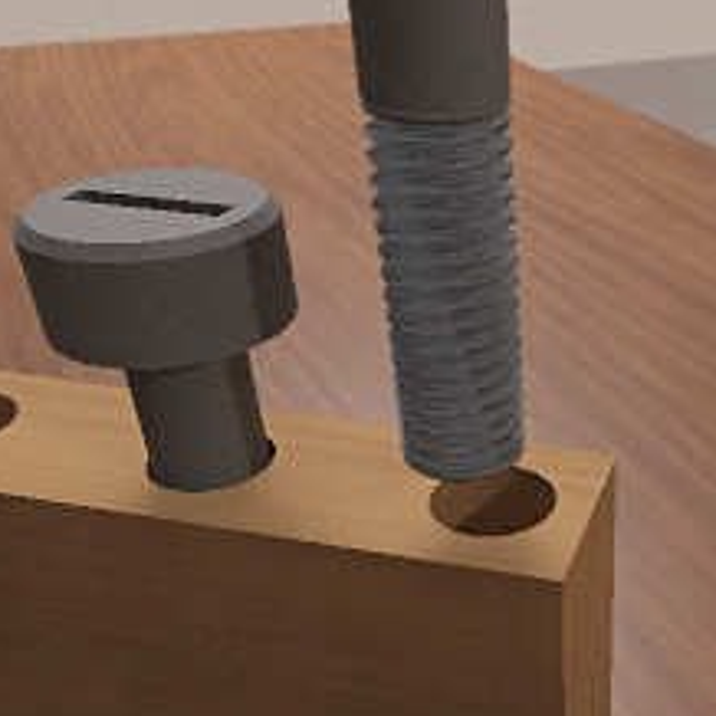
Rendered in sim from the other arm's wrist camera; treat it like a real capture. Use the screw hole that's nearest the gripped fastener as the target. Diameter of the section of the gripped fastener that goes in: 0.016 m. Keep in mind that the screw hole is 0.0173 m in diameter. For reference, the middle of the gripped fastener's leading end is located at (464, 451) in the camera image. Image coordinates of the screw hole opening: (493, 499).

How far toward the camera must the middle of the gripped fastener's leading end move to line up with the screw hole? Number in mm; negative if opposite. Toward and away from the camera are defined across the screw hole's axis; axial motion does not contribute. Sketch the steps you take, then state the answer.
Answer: Bottom at (464, 451), screw hole at (493, 499)
Gap along the axis ≈ 9.4 mm
Pushed straight in, it lands at (469, 511)
Its miss has a component of 10.3 px toward the camera
Scale that way ≈ 4.22 px/mm
Offset = 10.3 / 4.22 = 2.4 mm
Answer: -2.4
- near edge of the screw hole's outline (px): (496, 536)
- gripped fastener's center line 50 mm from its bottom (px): (430, 23)
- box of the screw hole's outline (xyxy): [428, 465, 556, 537]
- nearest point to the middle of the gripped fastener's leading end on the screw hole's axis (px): (489, 439)
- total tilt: 0°
